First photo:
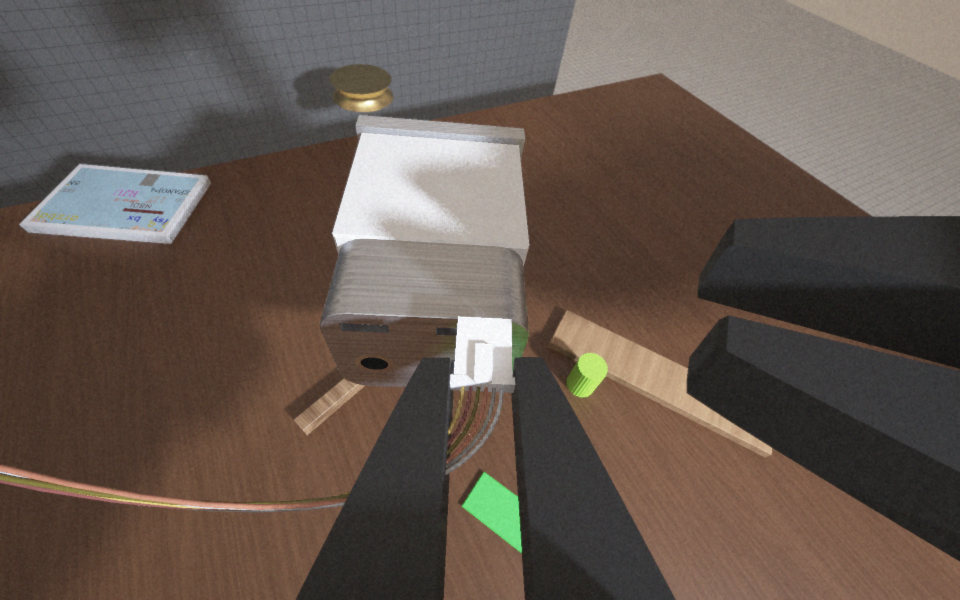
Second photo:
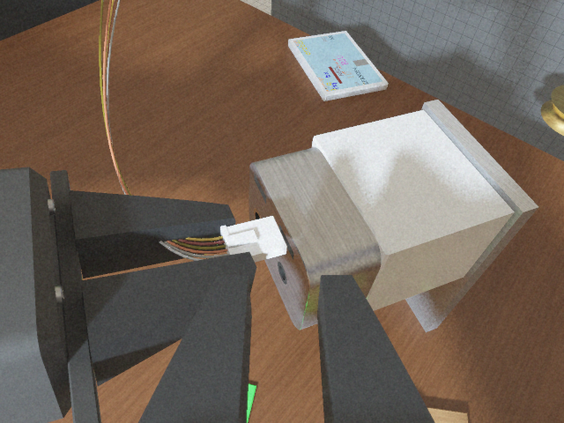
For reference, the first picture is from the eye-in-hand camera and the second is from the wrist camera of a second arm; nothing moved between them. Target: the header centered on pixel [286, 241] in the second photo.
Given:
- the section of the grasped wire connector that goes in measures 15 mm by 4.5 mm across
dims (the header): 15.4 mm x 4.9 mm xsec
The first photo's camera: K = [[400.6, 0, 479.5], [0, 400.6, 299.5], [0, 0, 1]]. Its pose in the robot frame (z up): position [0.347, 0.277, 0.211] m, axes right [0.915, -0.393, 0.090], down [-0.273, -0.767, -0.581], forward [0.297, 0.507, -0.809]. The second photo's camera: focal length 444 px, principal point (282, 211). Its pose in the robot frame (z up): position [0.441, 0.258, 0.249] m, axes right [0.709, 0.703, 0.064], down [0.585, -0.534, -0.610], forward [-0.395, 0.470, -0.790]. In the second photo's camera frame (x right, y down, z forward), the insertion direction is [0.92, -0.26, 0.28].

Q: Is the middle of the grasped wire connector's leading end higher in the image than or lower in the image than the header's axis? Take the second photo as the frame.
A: higher
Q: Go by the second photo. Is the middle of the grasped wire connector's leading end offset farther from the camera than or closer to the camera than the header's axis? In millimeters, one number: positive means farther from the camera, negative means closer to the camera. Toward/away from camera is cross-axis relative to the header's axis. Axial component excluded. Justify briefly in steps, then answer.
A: The second photo: leading end at (279, 234), header at (286, 241)
The first photo: leading end at (484, 321), header at (459, 332)
Let g be the gap along the axis, d the offset away from the second photo's camera, and s the offset downward in the second photo
s ≈ -3.5 mm
In the second photo it looks 1.4 mm out along the axis: 0.96 g + 0.27 d = 1.4
In the first photo it looks 7.1 mm across the axis (right is positive): -0.55 d + 0.84 s = 7.1
Solving: g = 6.6 mm, d = -18.3 mm
Answer: -18.3
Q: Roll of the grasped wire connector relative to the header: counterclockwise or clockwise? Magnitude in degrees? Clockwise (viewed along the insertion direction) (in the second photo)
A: 3 deg counterclockwise
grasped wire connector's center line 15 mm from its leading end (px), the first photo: (483, 368)
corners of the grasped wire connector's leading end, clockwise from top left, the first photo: (458, 315), (511, 318), (509, 326), (458, 324)
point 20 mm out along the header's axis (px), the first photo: (457, 389)
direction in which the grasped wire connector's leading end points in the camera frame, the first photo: [0.03, -0.80, 0.59]
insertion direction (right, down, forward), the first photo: [0.00, -0.81, 0.58]
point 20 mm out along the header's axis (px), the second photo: (240, 255)
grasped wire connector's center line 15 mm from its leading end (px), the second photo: (240, 244)
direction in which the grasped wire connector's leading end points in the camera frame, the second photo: [0.94, -0.23, 0.27]
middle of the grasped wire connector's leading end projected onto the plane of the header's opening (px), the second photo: (296, 229)
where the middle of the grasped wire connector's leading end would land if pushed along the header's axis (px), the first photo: (484, 302)
